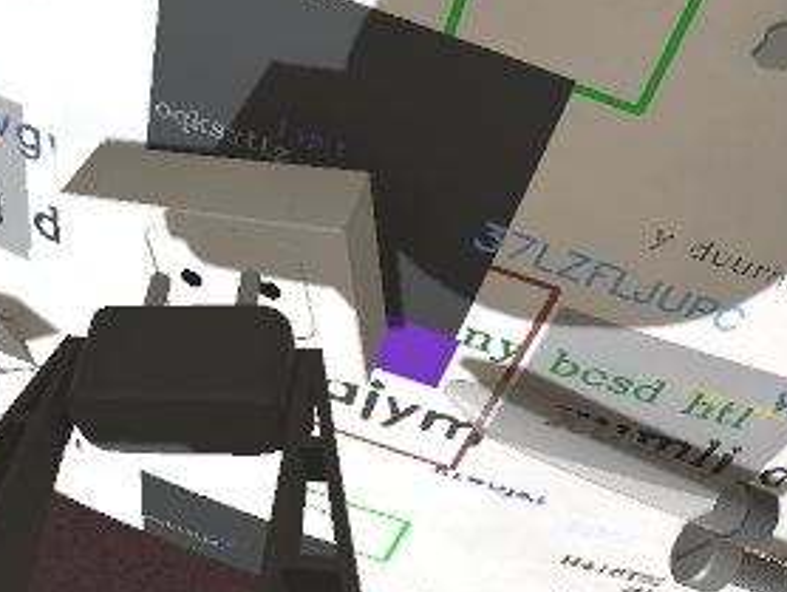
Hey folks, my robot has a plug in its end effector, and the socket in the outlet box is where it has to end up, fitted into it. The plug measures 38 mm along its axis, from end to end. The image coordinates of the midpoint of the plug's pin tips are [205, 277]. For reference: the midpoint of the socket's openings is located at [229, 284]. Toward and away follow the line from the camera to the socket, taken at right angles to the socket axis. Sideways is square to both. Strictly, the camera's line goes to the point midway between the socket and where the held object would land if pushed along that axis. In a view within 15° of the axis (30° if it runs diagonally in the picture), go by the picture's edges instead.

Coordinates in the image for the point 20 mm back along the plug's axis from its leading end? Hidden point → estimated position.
[190, 351]
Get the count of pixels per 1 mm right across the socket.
4.6
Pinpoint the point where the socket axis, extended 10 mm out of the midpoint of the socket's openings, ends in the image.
[212, 316]
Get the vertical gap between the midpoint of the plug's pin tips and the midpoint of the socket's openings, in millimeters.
9.0
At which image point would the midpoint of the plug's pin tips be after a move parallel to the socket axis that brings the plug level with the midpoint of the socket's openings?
[222, 248]
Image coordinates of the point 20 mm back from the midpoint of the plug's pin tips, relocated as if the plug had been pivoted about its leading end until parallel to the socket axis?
[165, 349]
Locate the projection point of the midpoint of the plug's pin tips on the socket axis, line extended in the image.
[214, 313]
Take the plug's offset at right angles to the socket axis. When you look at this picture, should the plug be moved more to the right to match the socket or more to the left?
right
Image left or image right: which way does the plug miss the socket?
Image left
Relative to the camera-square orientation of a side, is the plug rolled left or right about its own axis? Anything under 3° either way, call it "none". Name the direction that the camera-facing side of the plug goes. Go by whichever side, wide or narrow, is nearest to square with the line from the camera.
left
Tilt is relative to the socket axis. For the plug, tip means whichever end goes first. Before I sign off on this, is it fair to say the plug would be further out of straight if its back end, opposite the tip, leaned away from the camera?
No
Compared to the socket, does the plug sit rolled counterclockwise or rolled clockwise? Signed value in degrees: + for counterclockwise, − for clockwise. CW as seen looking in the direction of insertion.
-1
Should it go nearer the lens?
No
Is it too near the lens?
Yes
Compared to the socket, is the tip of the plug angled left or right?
Left.
